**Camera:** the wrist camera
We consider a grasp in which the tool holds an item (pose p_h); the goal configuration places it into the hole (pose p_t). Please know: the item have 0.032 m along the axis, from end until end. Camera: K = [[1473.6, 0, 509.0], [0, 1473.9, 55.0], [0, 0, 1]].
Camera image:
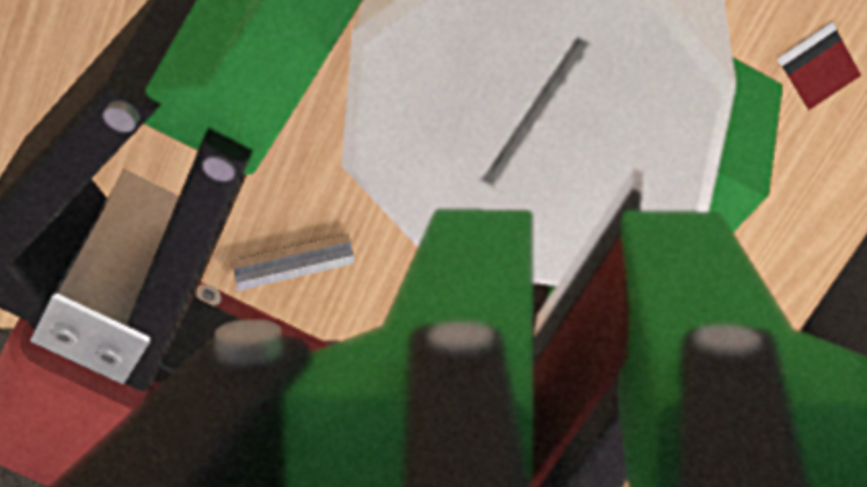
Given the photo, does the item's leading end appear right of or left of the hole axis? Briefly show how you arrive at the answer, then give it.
Leading end at (589, 246), hole at (533, 114)
Gap along the axis ≈ 15.8 mm
Pushed straight in, it lands at (592, 168)
Its miss has a component of 62.8 px right
Scale that way ≈ 8.58 px/mm
Offset = 62.8 / 8.58 = 7.3 mm
Final answer: Right
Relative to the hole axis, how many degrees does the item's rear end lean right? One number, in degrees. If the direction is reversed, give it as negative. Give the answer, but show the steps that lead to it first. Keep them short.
Leading end at (589, 246)
30 mm back along its center line: (565, 429)
If it were straight, that would be at (581, 438)
The difference has a component of 16.8 px left
At about 11.13 px/mm, that's 16.8 / 11.13 = 1.5 mm
Its rear end leans asin(1.5 / 30) = 3° that way, so its leading end points right
Final answer: -3
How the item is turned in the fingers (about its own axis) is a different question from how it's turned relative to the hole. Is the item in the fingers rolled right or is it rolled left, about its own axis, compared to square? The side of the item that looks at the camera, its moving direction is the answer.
Right
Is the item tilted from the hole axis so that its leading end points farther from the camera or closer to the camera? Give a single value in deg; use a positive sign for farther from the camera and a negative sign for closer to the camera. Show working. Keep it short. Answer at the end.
Leading end at (589, 246)
30 mm back along its center line: (565, 429)
If it were straight, that would be at (581, 438)
The difference has a component of 6.7 px closer to the camera
At about 8.53 px/mm, that's 6.7 / 8.53 = 0.8 mm
Its rear end leans asin(0.8 / 30) = 2° that way, so its leading end points farther from the camera
Final answer: +2
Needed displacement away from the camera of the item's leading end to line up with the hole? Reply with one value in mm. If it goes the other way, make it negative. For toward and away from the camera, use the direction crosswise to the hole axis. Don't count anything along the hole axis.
-6.7
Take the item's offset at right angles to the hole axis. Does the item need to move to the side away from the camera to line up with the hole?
No
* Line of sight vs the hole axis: 30°
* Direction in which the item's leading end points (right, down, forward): [0.12, -0.43, 0.89]
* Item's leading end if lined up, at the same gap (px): (524, 188)
